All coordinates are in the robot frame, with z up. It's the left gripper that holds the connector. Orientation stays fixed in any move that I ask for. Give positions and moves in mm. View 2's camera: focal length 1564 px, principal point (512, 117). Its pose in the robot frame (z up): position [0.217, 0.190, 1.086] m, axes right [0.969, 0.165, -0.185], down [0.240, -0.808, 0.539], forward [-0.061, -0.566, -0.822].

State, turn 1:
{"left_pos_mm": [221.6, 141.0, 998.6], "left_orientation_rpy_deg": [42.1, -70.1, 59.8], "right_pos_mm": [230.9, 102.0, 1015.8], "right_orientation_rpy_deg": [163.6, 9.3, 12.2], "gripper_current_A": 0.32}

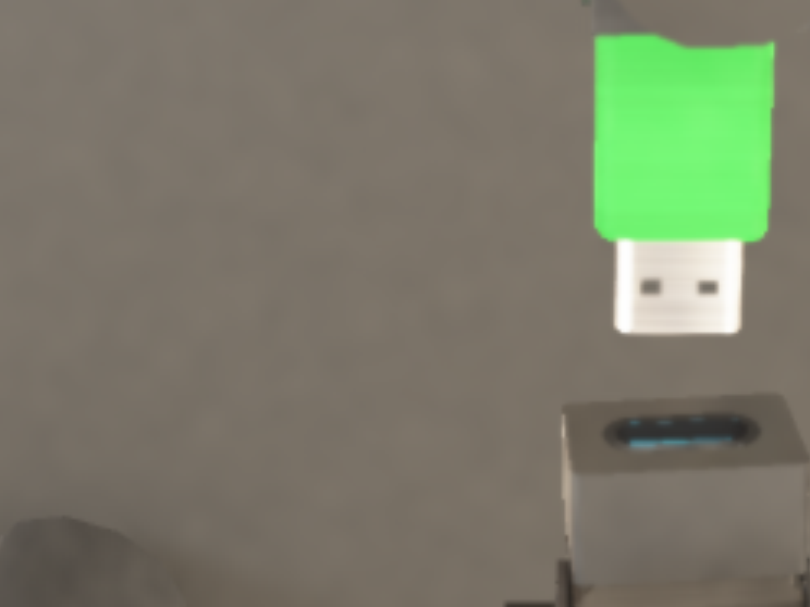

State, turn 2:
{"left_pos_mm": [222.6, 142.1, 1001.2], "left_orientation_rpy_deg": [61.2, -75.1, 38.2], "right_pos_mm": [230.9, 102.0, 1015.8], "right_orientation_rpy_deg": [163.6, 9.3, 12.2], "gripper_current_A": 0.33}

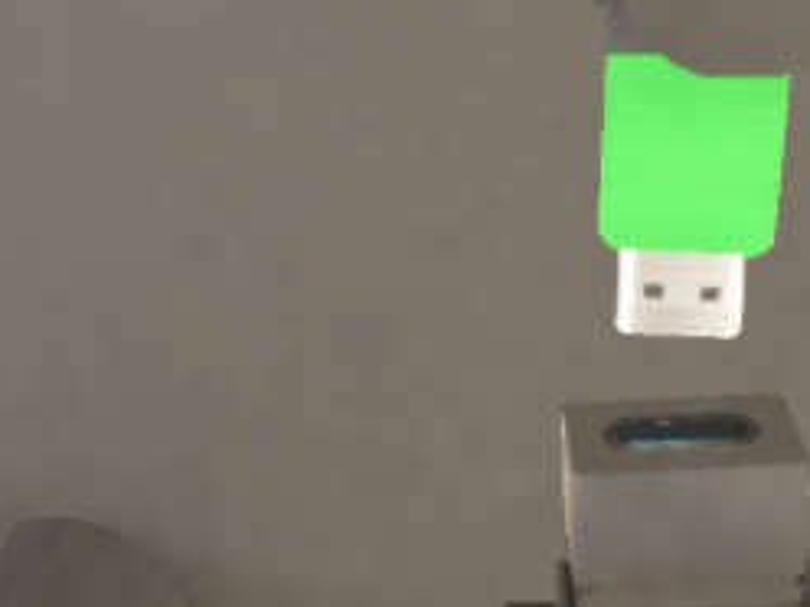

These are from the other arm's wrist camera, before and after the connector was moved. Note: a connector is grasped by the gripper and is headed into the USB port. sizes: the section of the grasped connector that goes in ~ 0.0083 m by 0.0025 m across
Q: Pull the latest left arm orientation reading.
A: [61.2, -75.1, 38.2]

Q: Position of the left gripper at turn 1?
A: [221.6, 141.0, 998.6]

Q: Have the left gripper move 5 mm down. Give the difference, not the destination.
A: [0.0, 0.0, -5.0]
